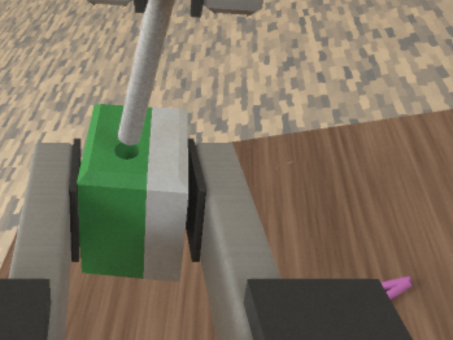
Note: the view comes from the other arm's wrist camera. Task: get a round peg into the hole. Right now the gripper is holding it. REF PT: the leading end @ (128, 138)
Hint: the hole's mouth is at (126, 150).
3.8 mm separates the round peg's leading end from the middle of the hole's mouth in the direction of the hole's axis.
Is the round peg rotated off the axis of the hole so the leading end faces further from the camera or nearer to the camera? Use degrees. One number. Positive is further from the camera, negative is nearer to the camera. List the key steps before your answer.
If it were straight, the round peg would be seen about 48° from end-on
It's seen about 43° from end-on
Its tail end leans 48 - 43 = 5° nearer to the camera, so its leading end points further from the camera
Final answer: 5
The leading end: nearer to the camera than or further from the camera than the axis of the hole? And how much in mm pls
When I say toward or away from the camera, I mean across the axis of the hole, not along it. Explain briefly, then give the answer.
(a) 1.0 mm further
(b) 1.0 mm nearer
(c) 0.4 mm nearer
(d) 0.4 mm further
Leading end at (128, 138), hole at (126, 150)
Gap along the axis ≈ 3.8 mm
Pushed straight in, it lands at (128, 154)
Its miss has a component of 3.8 px nearer to the camera
Scale that way ≈ 3.67 px/mm
Offset = 3.8 / 3.67 = 1.0 mm
Final answer: b
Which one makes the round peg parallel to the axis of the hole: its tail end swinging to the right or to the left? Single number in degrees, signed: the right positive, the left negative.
-9
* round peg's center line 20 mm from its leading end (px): (147, 55)
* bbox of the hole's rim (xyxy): [114, 141, 139, 159]
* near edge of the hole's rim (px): (126, 159)
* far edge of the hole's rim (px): (126, 141)
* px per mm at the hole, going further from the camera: 3.6
